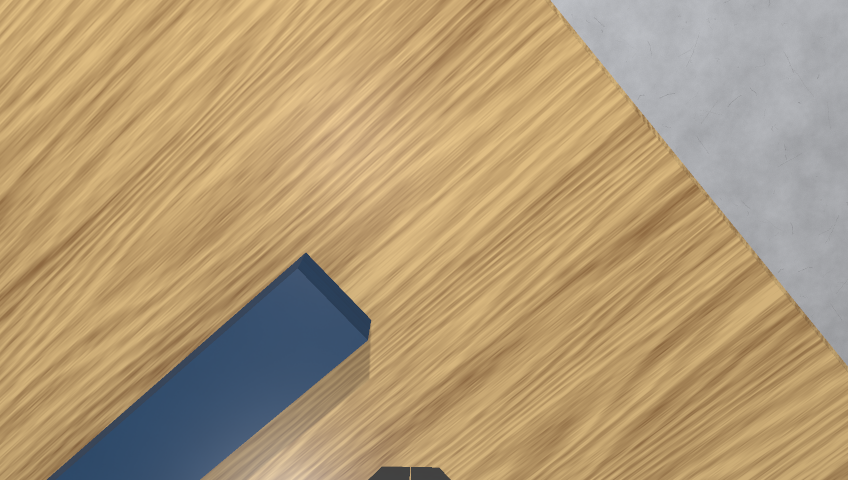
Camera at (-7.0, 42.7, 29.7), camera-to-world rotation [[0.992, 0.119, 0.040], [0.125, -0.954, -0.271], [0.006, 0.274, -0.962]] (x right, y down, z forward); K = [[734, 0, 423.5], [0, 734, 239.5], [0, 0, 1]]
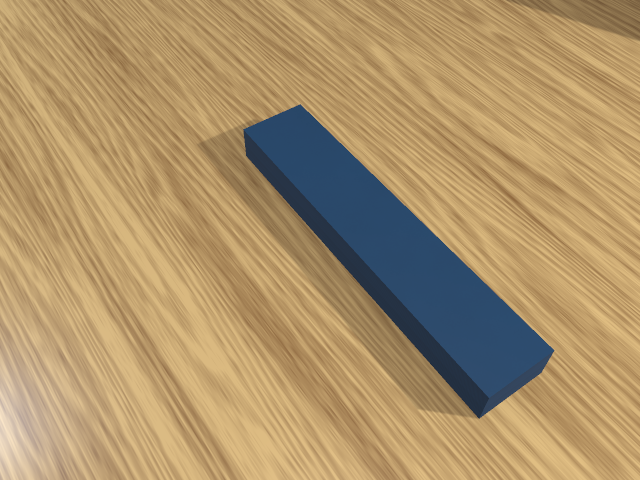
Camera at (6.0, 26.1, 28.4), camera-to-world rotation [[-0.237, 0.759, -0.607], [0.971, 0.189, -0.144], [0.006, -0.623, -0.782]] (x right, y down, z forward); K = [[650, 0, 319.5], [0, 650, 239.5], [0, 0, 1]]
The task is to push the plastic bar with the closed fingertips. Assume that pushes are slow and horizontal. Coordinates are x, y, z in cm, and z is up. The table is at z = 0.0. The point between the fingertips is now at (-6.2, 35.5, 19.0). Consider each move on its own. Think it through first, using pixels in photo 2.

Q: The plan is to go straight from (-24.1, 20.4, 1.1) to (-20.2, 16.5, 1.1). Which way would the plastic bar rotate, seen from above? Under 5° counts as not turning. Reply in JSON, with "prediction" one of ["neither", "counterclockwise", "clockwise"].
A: Center of mass: (376, 238)
Path: (343, 128) to (266, 160)
Looking along the push, its line passes 8.3 cm right of the center of mass.
Pushing on the right turns it counterclockwise.
Answer: {"prediction": "counterclockwise"}

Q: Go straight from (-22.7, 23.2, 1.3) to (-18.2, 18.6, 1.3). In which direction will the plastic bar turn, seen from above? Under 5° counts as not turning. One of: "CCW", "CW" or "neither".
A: Center of mass: (376, 238)
Path: (384, 148) to (290, 189)
Looking along the push, its line passes 5.3 cm right of the center of mass.
Pushing on the right turns it counterclockwise.
Answer: CCW

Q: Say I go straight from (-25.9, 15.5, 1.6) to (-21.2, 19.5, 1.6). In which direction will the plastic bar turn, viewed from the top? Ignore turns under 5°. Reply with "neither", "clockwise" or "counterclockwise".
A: Center of mass: (376, 238)
Path: (276, 91) to (318, 151)
Looking along the push, its line passes 0.1 cm right of the center of mass.
That leaves almost no lever to turn it.
Answer: neither
